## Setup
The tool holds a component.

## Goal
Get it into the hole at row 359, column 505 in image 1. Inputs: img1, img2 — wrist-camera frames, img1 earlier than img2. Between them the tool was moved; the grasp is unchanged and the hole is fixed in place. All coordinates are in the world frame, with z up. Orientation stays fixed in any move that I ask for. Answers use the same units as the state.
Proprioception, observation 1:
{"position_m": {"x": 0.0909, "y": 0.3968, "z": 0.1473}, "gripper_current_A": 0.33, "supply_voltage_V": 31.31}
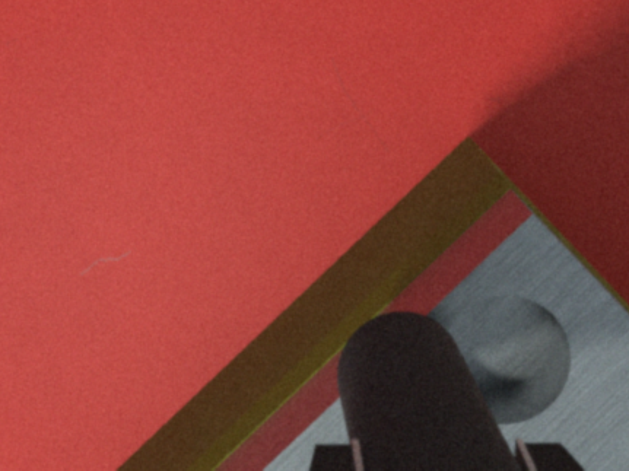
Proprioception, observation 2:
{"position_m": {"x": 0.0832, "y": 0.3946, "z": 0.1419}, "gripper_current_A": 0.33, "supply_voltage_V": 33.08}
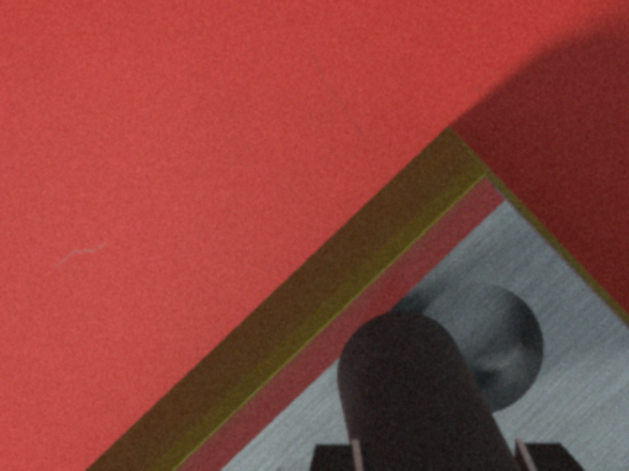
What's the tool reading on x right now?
0.0832 m
